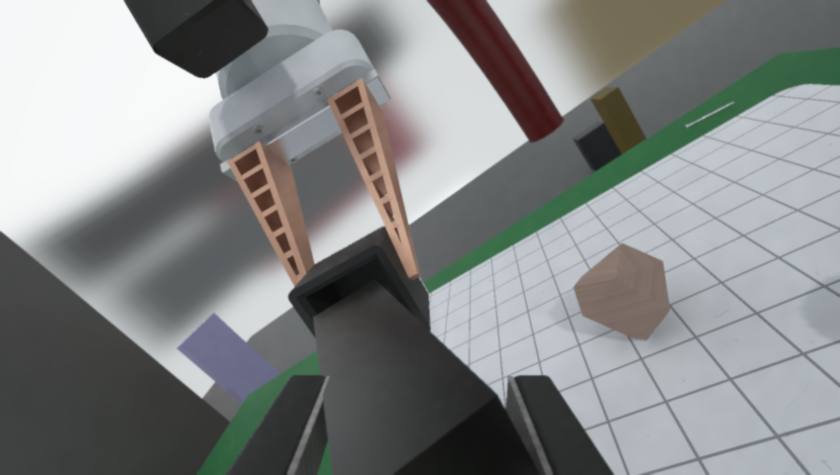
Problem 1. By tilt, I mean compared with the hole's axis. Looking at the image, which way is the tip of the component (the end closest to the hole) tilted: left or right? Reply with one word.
left
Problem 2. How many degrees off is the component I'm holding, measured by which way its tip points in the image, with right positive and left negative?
-14°
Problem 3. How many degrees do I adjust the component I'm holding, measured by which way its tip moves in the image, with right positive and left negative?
14°
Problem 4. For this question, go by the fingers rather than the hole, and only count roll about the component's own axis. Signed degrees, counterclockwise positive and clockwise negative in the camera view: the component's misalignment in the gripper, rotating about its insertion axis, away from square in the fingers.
29°
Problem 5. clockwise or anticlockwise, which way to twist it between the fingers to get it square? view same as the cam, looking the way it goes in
clockwise
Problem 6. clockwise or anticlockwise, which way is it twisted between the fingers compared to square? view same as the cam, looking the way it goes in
anticlockwise
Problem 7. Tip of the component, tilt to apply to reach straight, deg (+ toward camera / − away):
15°
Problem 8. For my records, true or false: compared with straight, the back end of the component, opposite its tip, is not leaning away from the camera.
True
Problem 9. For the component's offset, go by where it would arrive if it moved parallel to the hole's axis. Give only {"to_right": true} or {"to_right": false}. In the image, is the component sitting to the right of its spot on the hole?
{"to_right": true}
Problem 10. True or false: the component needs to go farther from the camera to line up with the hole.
True
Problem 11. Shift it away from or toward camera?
Away
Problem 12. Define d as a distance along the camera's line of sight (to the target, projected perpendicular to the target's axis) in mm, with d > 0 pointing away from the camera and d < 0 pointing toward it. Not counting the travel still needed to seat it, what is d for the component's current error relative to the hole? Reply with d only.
-1.9
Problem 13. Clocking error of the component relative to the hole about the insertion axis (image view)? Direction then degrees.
CW 2 deg
